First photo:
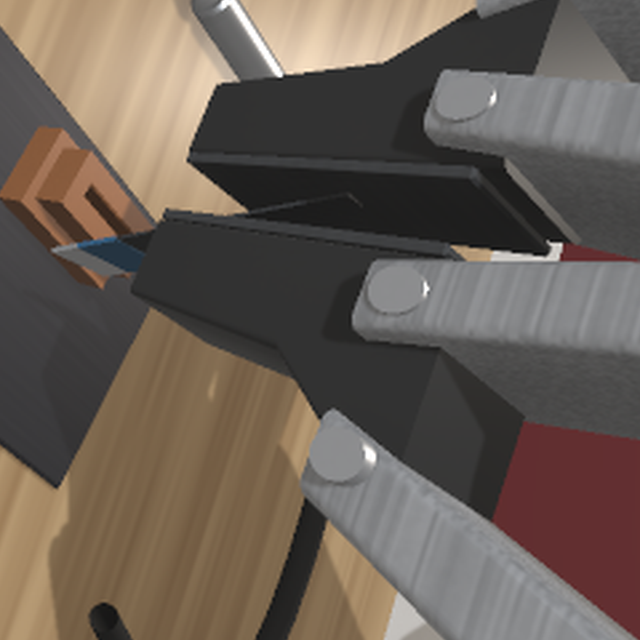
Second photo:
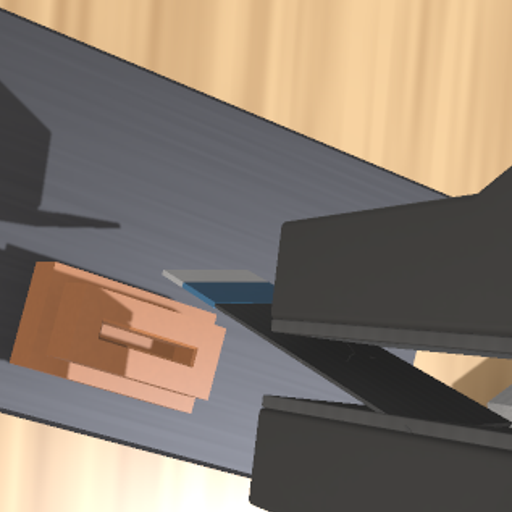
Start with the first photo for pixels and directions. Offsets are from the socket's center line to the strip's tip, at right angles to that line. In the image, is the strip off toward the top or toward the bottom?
Bottom

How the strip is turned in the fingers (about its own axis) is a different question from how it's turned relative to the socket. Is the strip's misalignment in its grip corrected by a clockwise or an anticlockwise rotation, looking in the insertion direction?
Clockwise

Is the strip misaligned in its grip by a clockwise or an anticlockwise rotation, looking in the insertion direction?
Anticlockwise

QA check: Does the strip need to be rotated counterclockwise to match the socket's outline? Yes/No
No

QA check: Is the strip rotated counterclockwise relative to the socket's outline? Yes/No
Yes

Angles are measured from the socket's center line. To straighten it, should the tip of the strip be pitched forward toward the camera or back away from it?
The tip should be pitched back away from the camera.

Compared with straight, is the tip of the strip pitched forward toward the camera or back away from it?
The tip is pitched forward toward the camera.

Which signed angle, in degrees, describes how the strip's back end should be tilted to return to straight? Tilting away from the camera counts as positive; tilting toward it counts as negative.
-3°

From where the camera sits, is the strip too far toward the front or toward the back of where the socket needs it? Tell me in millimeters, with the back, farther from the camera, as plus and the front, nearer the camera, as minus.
-7.6 mm

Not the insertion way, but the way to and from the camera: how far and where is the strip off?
7.6 mm too close to the camera

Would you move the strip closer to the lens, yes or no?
No

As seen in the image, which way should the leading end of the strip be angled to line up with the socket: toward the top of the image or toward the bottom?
top

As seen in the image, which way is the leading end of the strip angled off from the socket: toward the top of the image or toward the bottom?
bottom
